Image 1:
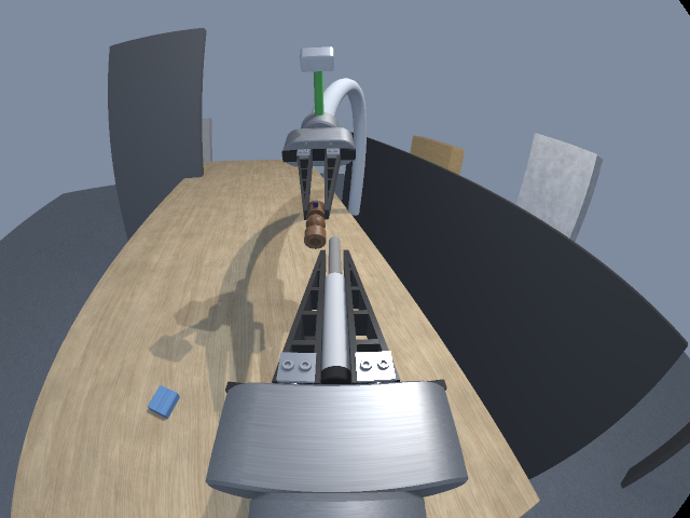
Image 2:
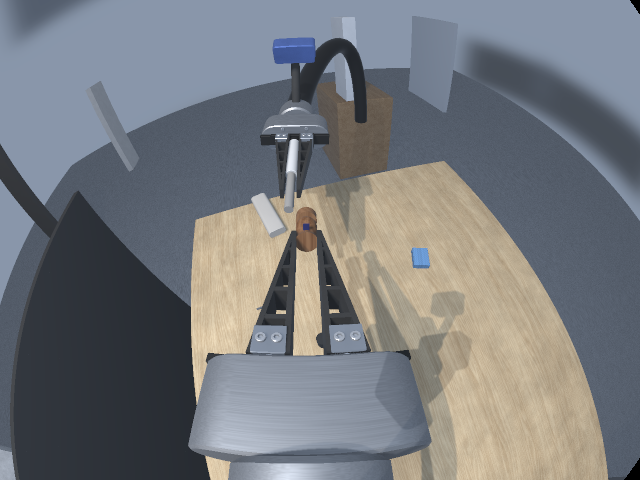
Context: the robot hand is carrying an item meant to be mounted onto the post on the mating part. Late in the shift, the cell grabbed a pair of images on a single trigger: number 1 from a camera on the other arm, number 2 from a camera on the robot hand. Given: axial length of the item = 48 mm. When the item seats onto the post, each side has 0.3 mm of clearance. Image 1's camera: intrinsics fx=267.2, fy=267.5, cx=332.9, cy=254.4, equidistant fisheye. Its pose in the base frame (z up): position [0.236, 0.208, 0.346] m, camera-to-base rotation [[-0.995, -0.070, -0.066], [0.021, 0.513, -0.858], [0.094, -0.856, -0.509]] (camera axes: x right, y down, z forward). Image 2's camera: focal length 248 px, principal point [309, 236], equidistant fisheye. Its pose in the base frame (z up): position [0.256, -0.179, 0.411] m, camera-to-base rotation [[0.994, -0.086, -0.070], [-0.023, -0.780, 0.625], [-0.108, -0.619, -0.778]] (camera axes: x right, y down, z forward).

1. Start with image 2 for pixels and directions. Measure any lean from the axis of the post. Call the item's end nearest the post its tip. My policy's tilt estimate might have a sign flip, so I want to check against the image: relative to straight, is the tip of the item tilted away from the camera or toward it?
The tip is tilted away from the camera.
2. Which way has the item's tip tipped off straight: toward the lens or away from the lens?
Away from the lens, by 19.1°.
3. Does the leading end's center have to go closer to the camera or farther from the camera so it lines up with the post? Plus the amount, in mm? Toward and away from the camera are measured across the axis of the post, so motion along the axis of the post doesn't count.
closer, 2 mm
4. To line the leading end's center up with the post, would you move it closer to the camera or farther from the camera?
closer
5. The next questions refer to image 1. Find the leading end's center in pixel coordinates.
[315, 241]
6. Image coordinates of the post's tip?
[334, 241]
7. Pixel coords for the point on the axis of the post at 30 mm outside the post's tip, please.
[334, 226]
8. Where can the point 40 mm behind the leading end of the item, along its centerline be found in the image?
[316, 212]
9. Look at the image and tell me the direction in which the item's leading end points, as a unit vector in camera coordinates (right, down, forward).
[0.02, 0.77, -0.64]
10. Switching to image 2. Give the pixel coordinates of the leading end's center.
[306, 215]
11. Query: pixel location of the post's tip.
[288, 209]
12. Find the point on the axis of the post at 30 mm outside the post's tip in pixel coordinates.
[287, 232]
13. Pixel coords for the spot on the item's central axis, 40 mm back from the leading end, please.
[306, 237]
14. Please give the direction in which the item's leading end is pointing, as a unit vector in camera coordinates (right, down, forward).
[-0.02, -0.53, 0.85]
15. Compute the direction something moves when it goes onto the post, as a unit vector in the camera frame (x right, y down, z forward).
[0.00, -0.77, 0.63]
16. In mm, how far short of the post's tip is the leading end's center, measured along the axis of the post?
6 mm
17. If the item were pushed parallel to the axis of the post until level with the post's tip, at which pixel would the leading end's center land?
[306, 212]
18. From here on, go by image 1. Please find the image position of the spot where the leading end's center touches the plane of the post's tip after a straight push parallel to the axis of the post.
[314, 244]
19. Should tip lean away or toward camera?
toward
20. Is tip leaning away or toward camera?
away
